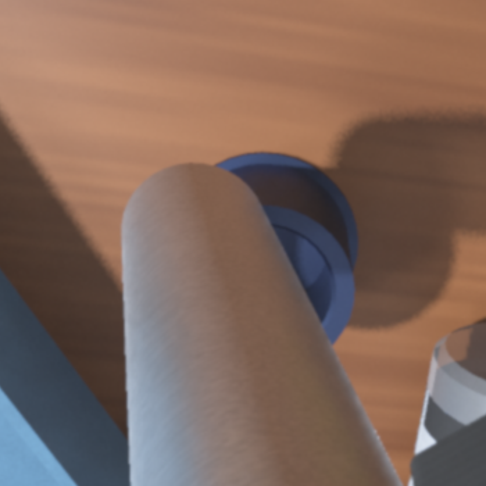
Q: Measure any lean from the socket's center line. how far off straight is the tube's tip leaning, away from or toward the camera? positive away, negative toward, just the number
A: +5.9°
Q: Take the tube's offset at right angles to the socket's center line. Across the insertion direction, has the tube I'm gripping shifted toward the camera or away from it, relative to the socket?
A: It has shifted toward the camera.
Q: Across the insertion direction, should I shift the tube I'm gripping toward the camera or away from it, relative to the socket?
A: I should shift it away from the camera.
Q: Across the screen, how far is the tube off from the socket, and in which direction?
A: 12.5 mm to the left
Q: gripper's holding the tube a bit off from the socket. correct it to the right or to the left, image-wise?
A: to the right
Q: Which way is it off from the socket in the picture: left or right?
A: Left
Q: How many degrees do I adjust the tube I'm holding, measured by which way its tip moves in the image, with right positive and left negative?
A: 6.7°
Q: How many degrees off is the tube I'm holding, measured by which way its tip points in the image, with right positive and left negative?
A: -6.7°
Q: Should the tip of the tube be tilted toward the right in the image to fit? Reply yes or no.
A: yes
